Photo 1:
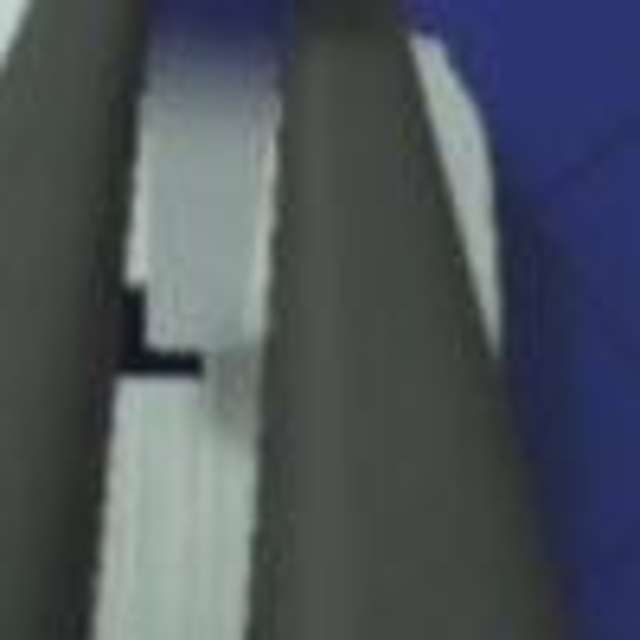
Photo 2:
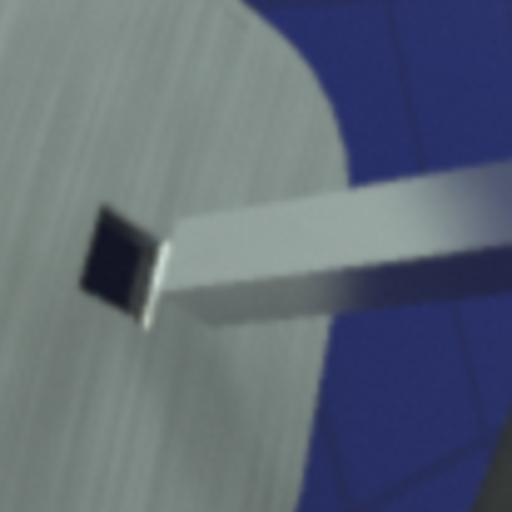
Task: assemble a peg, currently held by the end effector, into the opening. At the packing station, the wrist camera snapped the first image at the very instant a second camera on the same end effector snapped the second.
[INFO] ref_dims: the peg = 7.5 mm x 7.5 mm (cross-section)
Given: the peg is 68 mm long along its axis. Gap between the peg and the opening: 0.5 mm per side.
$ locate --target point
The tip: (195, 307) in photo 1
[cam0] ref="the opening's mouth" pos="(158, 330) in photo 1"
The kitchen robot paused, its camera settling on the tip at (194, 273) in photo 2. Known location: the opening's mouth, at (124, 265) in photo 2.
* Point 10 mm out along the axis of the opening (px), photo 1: (158, 291)
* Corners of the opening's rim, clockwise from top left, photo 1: (110, 282), (208, 285), (206, 378), (106, 374)
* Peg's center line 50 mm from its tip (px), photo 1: (217, 22)
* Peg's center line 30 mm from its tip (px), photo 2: (454, 236)
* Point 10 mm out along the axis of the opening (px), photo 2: (196, 254)
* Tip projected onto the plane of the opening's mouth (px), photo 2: (146, 280)
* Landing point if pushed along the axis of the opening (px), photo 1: (193, 333)
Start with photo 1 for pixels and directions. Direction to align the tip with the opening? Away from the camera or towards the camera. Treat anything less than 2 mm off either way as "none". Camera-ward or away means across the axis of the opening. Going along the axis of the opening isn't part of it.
none
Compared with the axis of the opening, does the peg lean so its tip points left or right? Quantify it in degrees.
0°
